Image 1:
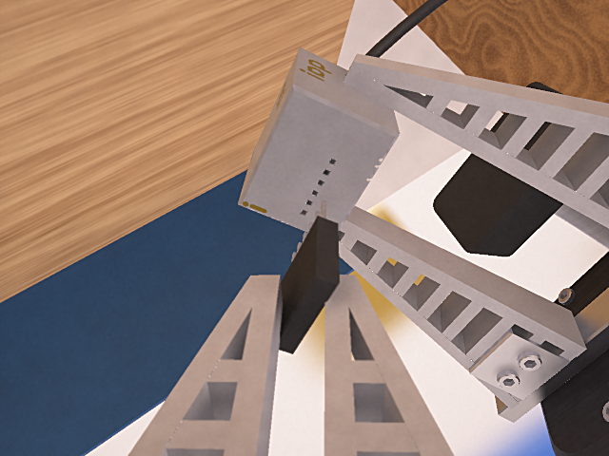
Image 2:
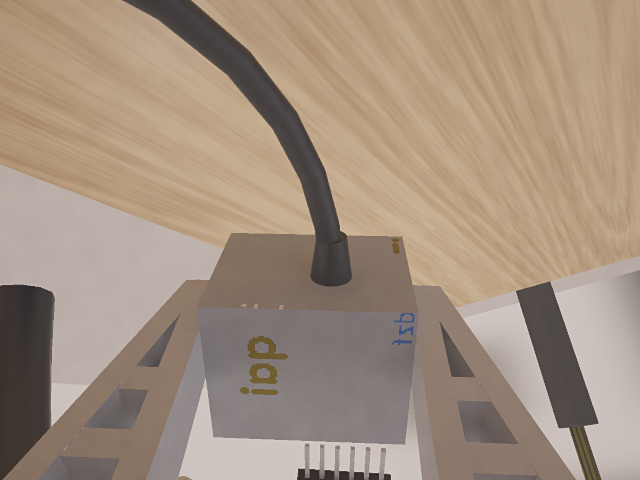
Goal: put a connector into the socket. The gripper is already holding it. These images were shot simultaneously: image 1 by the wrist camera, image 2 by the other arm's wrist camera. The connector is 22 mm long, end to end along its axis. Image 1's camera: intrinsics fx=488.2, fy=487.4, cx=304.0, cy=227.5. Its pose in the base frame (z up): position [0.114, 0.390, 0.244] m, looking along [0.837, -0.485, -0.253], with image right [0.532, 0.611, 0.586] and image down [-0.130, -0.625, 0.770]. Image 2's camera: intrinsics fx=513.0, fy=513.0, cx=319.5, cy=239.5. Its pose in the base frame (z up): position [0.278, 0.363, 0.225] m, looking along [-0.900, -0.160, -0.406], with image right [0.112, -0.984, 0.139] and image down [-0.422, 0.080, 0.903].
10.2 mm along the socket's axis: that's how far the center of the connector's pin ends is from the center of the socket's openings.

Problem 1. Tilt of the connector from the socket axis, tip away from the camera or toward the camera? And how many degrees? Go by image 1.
0°

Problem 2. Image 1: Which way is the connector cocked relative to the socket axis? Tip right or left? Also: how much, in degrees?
0°

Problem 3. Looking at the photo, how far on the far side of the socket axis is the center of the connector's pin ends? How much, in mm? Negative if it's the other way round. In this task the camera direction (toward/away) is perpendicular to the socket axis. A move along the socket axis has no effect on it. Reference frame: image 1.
+2.4

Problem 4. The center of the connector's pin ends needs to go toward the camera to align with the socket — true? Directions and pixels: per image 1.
Yes

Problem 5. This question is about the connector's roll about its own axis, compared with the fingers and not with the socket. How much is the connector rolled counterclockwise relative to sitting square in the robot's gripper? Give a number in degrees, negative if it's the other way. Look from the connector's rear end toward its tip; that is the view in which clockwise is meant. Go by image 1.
-26

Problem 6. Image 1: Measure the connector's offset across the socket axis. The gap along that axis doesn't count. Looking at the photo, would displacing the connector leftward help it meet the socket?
No

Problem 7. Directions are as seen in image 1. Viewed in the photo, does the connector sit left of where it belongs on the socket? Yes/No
Yes
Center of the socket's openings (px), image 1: [317, 188]
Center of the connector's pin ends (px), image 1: [308, 228]
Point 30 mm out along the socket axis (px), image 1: [312, 296]
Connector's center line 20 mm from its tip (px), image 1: [304, 308]
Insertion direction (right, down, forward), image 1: [0.05, -0.58, 0.81]
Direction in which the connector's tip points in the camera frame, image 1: [0.04, -0.58, 0.81]
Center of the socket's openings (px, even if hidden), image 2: [329, 401]
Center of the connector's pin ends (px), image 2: [345, 447]
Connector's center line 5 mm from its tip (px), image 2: [344, 468]
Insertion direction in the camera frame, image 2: [0.00, -0.89, -0.45]
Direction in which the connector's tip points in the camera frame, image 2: [0.01, -0.90, -0.44]
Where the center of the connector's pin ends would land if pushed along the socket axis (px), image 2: [346, 401]
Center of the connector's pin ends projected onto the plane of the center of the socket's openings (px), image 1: [310, 198]
